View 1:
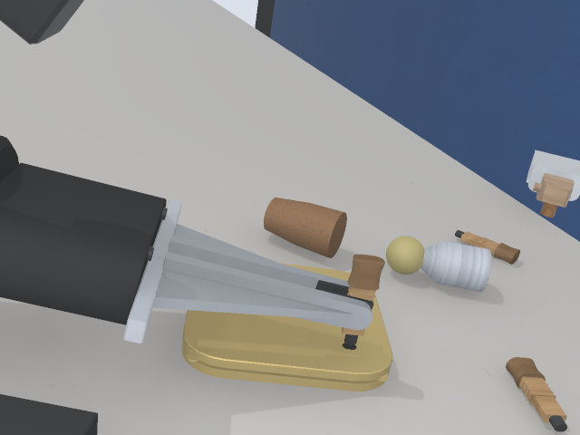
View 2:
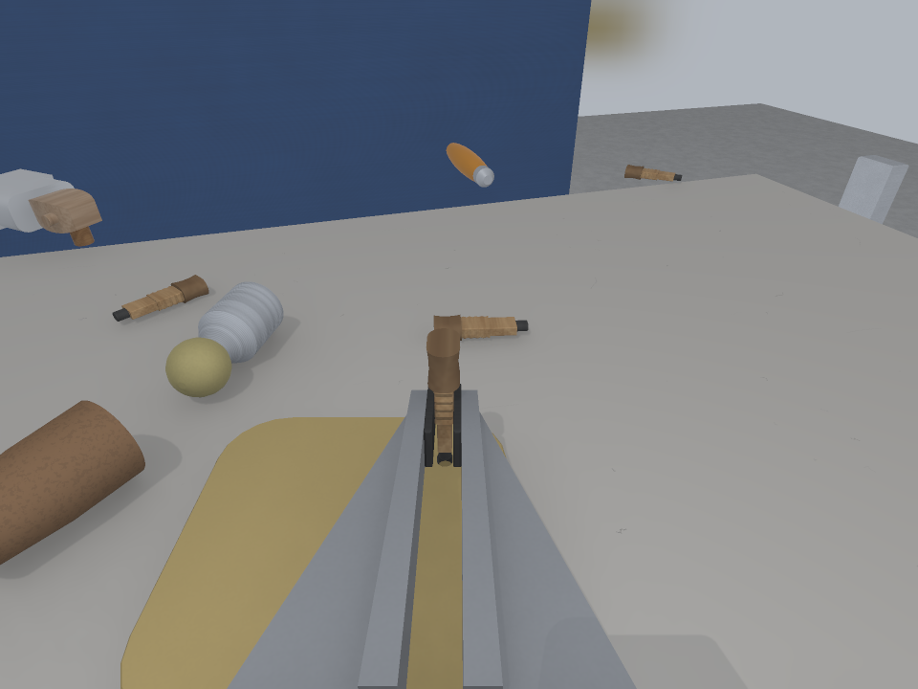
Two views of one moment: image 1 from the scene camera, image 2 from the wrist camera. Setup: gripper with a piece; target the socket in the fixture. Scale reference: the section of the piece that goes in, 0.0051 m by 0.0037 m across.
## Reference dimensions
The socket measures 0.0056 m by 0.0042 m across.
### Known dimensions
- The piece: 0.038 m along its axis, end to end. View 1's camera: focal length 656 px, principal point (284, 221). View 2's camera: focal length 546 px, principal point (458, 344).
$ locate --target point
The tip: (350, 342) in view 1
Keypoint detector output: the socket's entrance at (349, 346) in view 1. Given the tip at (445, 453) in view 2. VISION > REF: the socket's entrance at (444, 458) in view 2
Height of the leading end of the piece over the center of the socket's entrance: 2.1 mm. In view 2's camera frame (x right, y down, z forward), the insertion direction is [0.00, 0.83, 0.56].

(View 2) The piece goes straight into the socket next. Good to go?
Yes. It's lined up and straight, so slide it straight in.

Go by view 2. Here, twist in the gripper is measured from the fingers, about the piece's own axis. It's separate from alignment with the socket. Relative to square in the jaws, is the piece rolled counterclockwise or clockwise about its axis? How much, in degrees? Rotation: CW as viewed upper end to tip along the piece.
0 degrees
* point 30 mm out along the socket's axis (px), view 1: (364, 282)
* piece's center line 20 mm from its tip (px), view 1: (359, 299)
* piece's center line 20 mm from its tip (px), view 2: (444, 398)
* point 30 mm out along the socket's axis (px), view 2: (443, 374)
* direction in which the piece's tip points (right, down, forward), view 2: [0.00, 0.83, 0.56]
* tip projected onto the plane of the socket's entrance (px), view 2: (445, 459)
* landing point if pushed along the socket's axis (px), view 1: (349, 346)
